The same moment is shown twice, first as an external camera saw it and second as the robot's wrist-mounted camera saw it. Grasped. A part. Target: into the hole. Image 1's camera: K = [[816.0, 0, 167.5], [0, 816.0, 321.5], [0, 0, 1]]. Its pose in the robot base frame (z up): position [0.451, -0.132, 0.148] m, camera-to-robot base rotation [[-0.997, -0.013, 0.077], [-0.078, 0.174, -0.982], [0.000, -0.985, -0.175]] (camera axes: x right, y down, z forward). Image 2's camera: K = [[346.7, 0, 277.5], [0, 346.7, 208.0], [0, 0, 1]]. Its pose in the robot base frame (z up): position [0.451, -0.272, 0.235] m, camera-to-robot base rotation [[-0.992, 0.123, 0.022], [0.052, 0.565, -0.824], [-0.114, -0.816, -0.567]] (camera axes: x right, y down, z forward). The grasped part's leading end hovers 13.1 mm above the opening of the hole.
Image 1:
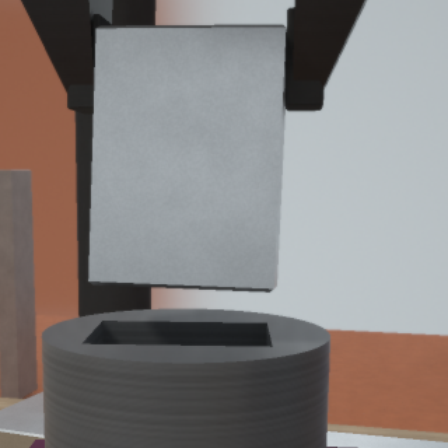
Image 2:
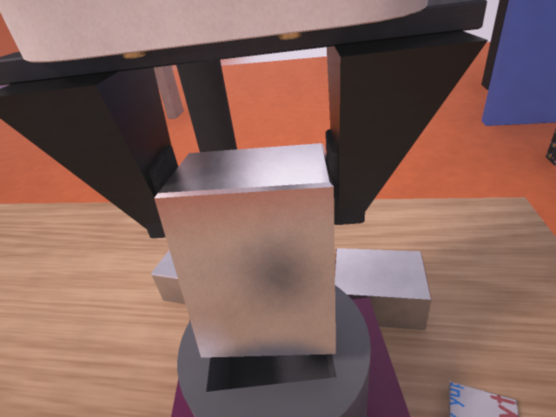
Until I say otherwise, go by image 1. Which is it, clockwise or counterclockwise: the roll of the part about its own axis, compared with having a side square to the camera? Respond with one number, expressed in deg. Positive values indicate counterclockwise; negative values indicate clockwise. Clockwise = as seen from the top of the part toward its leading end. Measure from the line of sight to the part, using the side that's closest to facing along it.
-8
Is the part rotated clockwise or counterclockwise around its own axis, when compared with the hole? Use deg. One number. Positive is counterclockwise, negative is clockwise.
-5
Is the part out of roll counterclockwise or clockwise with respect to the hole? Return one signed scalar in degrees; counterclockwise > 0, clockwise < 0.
-5
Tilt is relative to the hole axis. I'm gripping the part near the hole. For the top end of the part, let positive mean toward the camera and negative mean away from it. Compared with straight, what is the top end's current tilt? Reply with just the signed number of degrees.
-6
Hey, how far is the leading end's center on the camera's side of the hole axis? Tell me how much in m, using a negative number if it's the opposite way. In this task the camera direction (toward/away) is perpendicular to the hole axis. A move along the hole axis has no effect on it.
-0.0011
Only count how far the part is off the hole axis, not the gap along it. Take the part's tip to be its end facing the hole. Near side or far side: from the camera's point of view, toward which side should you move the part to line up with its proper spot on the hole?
Near side
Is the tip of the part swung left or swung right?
It's swung left.
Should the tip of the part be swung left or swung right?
It should be swung right.
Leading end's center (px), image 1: [188, 287]
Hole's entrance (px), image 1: [180, 332]
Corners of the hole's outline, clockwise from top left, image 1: [102, 320], [267, 322], [272, 346], [81, 343]
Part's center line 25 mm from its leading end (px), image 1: [191, 199]
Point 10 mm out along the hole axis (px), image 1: [180, 298]
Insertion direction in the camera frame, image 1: [0.00, 0.98, 0.17]
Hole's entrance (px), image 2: [269, 343]
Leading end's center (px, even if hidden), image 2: [270, 321]
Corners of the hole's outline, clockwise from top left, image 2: [215, 315], [322, 303], [336, 377], [206, 391]
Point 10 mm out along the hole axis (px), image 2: [266, 328]
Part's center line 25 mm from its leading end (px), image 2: [263, 273]
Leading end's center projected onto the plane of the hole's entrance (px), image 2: [274, 340]
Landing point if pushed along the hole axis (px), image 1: [187, 332]
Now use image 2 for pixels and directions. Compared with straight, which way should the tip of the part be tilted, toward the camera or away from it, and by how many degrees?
Away from the camera, 6°
